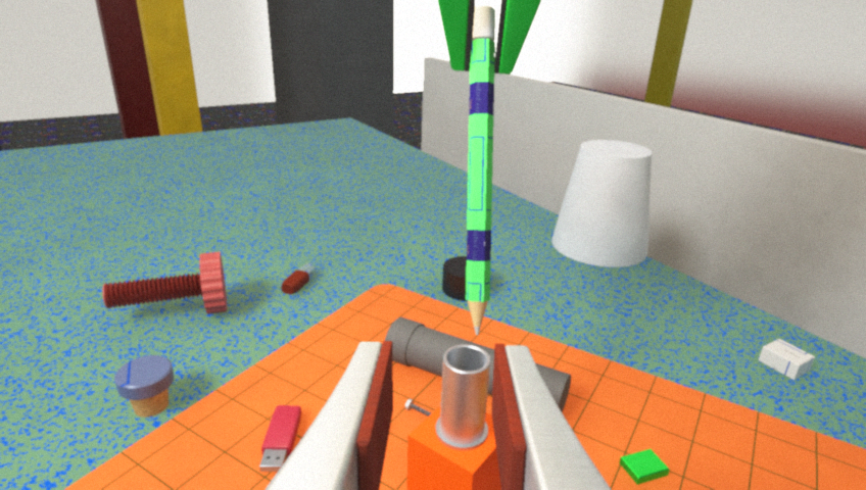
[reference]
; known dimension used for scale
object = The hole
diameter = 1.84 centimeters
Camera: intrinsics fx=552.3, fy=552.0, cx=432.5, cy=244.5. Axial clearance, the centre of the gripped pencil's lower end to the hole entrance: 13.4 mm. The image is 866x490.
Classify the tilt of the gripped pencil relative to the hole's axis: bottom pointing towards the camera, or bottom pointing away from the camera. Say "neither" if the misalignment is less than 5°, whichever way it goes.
towards
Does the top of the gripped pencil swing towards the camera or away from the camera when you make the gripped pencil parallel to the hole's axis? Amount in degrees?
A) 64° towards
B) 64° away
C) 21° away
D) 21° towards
D
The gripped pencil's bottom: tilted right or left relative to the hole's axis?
right
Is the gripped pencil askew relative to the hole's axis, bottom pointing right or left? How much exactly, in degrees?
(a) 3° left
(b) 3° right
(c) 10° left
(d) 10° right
b
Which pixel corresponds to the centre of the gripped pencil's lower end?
(477, 334)
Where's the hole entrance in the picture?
(466, 357)
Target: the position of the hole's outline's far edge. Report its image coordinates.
(467, 346)
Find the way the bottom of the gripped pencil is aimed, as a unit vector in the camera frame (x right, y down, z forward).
[-0.01, 1.00, 0.06]
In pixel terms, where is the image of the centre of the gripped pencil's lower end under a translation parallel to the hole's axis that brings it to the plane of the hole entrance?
(475, 358)
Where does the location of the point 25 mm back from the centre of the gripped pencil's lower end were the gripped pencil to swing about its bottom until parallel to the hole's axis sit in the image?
(481, 286)
